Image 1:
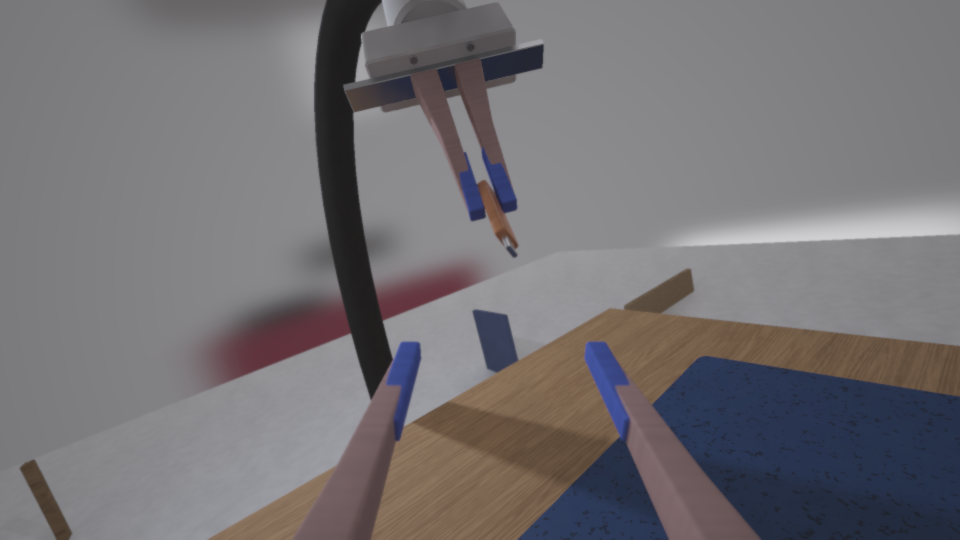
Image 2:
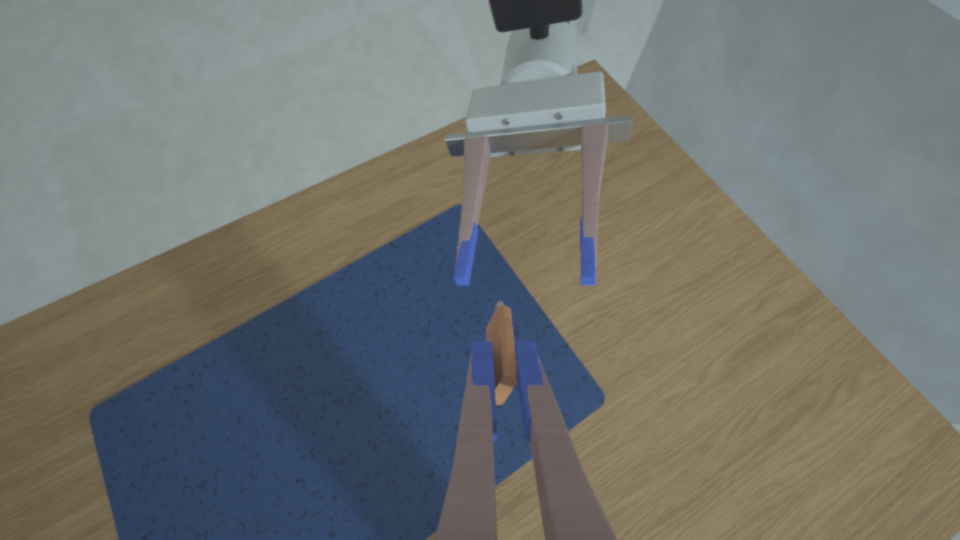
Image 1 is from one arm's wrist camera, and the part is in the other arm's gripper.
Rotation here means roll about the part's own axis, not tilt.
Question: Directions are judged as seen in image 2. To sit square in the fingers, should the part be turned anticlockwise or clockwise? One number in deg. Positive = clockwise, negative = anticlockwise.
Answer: -23
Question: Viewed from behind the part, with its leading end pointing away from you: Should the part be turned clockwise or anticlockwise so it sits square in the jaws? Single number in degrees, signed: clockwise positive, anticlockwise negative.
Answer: -23
